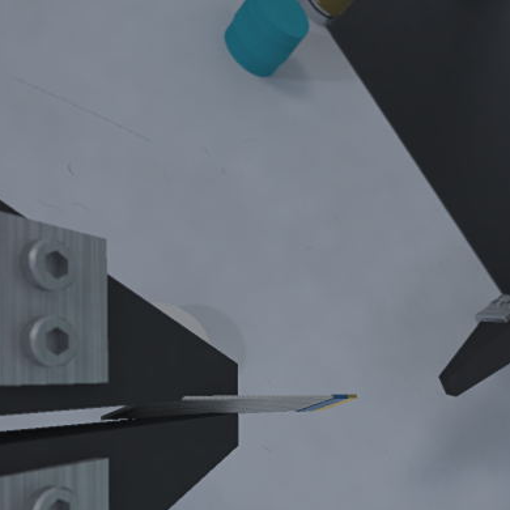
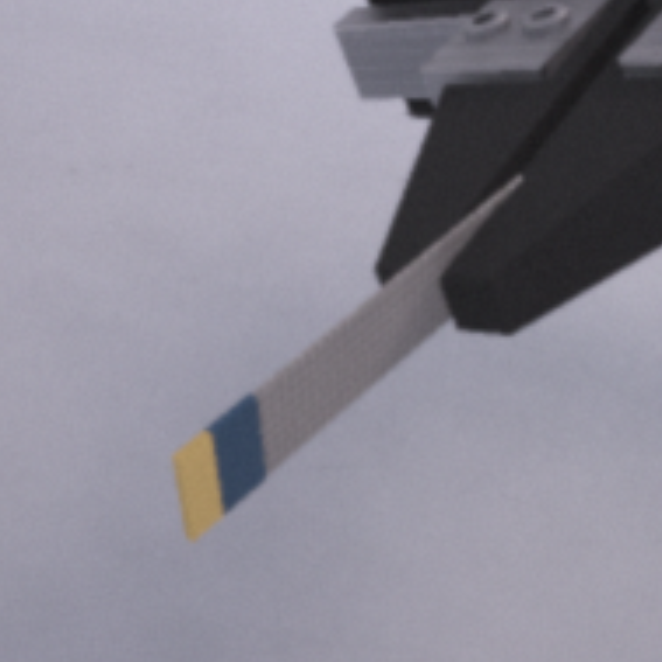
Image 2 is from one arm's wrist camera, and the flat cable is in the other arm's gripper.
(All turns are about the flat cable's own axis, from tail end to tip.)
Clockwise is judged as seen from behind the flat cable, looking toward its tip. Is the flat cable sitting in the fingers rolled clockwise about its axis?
No
